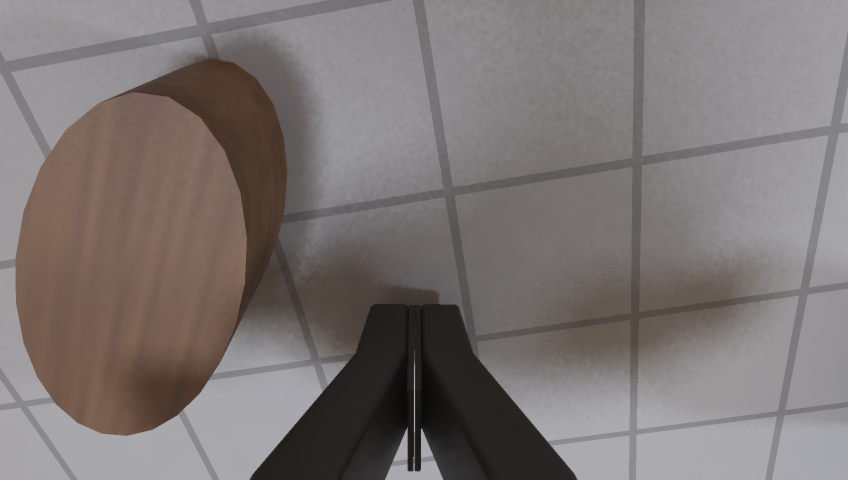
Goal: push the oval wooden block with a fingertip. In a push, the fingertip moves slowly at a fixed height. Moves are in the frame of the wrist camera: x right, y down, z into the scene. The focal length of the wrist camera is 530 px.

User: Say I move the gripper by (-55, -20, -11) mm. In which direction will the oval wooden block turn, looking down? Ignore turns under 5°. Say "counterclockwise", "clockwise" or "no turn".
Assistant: clockwise

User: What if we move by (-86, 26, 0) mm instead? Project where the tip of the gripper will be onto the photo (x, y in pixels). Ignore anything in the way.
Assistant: (69, 445)
